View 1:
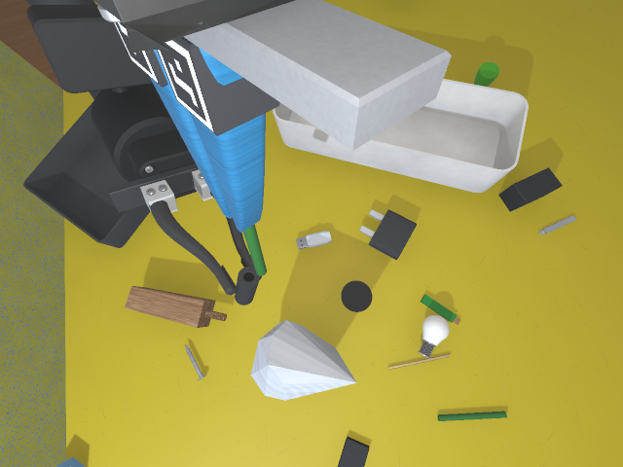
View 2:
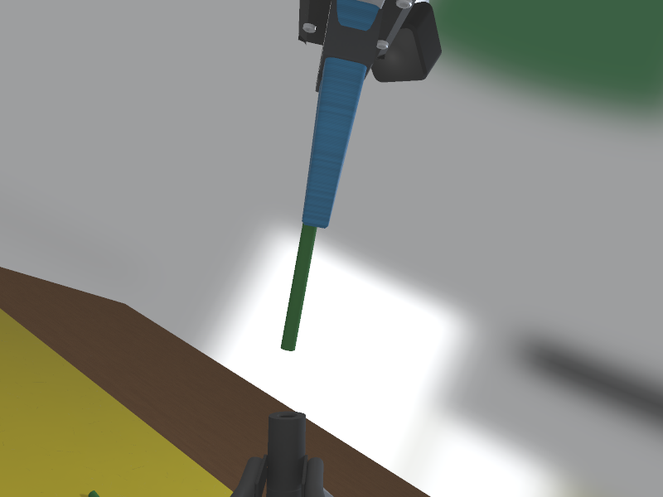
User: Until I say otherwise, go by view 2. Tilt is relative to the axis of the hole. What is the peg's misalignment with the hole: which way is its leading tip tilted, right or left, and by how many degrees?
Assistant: Left, 9 degrees

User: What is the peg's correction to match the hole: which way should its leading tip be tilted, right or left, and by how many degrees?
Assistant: Right, 9 degrees

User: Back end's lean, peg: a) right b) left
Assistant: a

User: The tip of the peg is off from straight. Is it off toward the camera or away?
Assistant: away

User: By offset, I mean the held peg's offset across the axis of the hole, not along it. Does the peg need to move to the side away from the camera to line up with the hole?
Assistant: No

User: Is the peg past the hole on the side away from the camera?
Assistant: Yes
